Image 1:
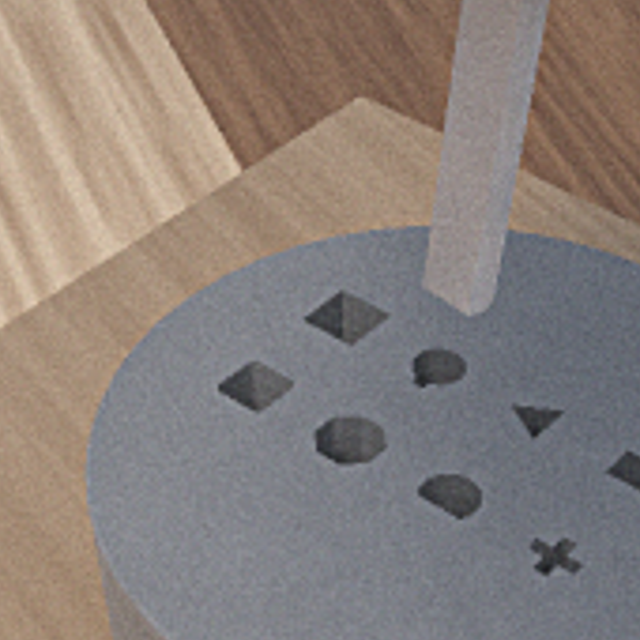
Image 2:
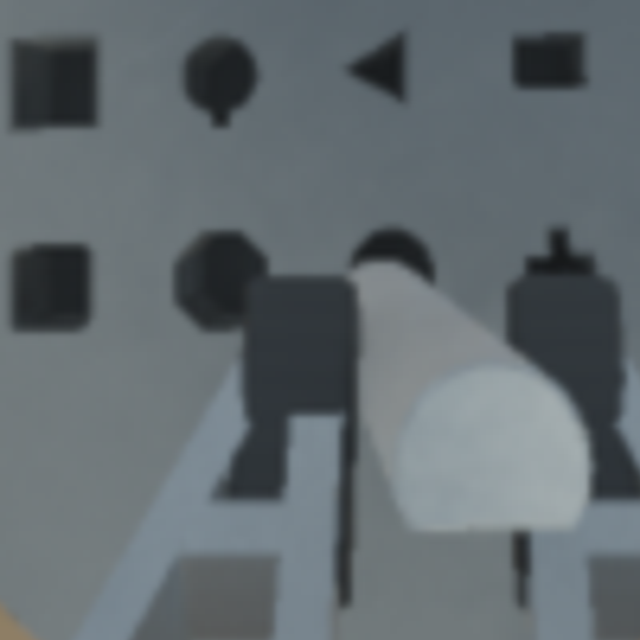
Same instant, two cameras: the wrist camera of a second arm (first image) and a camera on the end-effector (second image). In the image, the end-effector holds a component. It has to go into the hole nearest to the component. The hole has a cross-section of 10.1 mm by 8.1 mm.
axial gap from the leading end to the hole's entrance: 0.0388 m
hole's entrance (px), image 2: (391, 273)
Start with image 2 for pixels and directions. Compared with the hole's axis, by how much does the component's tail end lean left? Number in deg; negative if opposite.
-5
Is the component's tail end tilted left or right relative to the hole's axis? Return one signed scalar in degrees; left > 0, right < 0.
-5
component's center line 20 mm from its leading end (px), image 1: (478, 167)
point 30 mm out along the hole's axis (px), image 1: (460, 341)
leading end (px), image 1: (457, 293)
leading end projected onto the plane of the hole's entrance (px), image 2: (391, 285)
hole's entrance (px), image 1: (450, 496)
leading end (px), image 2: (381, 315)
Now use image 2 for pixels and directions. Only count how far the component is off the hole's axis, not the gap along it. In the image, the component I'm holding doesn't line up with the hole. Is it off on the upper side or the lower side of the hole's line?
lower
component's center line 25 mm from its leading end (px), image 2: (400, 341)
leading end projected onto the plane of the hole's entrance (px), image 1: (444, 501)
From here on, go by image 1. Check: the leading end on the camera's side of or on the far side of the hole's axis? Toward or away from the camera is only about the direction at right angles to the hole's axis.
camera's side
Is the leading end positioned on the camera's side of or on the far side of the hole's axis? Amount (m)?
0.0011 m to the camera's side
